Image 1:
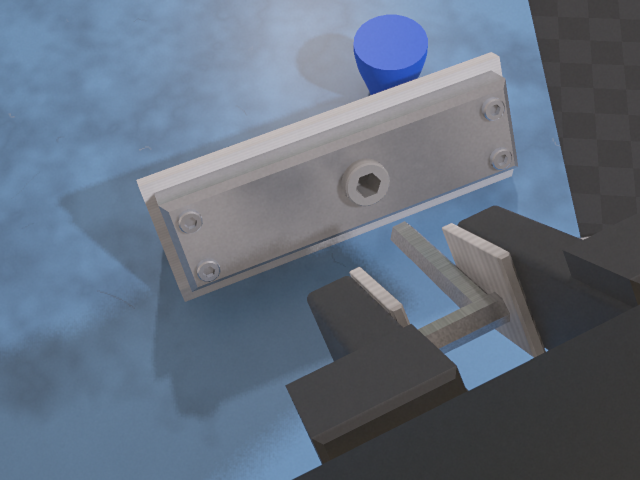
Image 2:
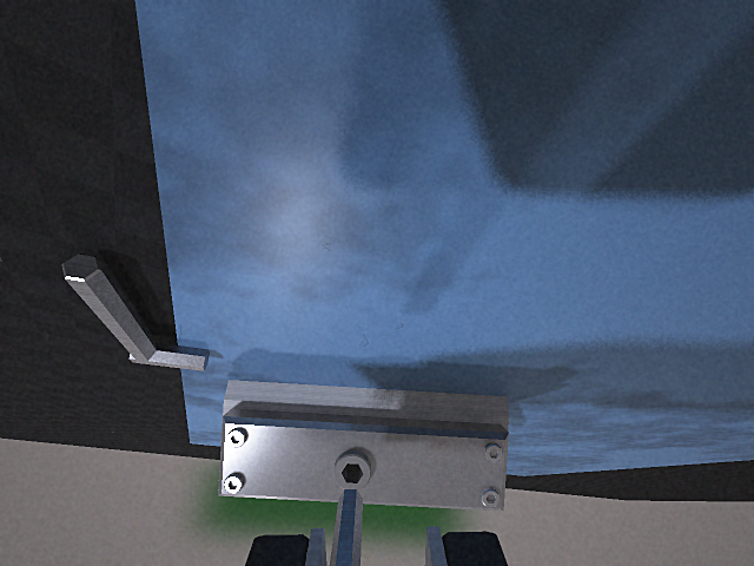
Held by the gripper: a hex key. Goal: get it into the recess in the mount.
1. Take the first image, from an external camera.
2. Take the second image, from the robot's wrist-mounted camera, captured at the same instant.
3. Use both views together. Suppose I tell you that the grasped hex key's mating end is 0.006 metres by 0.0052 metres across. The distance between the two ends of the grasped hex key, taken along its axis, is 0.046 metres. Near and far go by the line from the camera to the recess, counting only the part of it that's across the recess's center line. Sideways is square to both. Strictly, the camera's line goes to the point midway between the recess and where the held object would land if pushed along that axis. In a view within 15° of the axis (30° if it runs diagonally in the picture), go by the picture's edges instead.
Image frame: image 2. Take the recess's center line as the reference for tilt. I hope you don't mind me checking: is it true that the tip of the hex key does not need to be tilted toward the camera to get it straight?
Yes
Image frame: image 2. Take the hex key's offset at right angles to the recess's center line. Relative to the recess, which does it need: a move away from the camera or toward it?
away
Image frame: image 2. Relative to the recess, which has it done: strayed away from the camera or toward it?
toward
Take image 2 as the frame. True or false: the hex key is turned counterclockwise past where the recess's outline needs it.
True
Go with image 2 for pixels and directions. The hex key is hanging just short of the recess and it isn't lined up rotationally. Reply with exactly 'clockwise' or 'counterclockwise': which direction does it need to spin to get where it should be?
clockwise
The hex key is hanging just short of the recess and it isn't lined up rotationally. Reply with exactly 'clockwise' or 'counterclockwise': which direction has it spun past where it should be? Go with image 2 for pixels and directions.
counterclockwise
